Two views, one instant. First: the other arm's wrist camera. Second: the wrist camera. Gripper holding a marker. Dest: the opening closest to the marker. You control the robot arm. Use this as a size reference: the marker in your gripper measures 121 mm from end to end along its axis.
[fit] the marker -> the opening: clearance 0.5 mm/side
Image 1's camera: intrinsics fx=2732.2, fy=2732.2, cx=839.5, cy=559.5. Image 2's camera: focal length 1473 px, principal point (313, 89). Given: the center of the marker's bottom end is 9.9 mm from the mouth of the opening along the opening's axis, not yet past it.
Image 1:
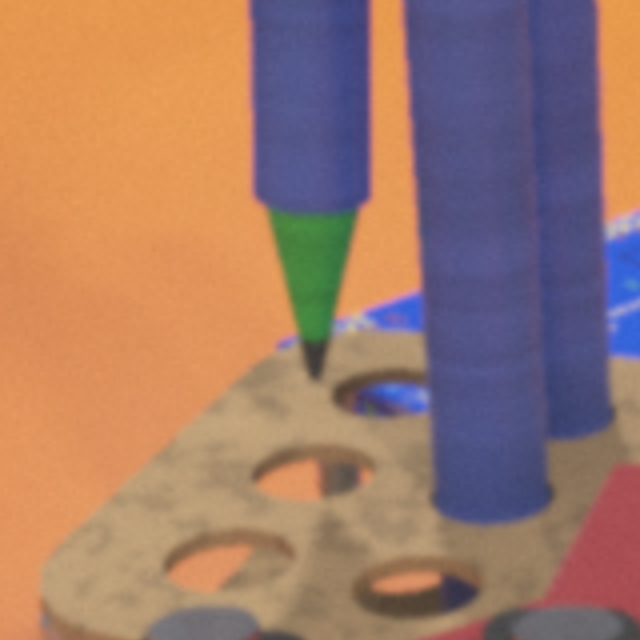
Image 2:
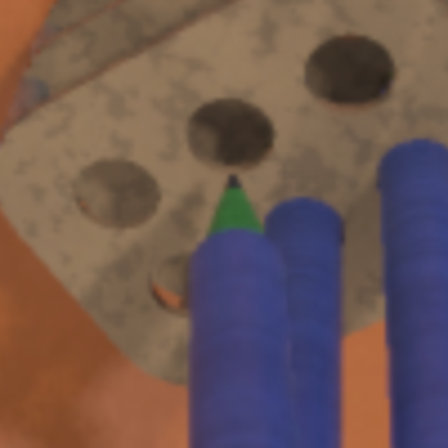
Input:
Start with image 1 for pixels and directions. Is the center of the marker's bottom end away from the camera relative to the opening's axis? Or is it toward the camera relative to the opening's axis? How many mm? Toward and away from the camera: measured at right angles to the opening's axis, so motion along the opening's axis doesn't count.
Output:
0.5 mm away
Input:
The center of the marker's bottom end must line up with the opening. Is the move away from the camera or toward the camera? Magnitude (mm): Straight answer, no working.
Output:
0.5 mm toward
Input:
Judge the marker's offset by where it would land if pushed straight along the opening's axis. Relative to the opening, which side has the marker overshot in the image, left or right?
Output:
Right
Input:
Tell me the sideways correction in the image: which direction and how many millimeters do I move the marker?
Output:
Left, 0.9 mm
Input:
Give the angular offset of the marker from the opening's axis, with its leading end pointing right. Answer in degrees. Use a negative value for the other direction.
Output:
-4
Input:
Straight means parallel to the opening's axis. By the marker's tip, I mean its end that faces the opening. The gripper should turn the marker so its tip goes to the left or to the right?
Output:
So the tip goes to the right.
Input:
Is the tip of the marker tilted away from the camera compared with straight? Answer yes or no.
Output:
no
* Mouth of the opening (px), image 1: (314, 471)
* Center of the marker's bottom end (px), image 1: (315, 379)
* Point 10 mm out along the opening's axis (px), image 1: (306, 381)
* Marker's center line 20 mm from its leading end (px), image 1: (312, 187)
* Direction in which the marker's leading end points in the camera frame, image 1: [-0.07, 0.90, 0.44]
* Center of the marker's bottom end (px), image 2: (233, 177)
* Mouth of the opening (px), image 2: (230, 136)
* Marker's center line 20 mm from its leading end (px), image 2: (236, 270)
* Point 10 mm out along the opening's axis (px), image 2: (225, 176)
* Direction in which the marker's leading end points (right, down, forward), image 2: [-0.07, -0.51, 0.86]
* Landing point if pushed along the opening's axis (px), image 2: (237, 136)
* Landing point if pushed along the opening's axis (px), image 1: (323, 468)
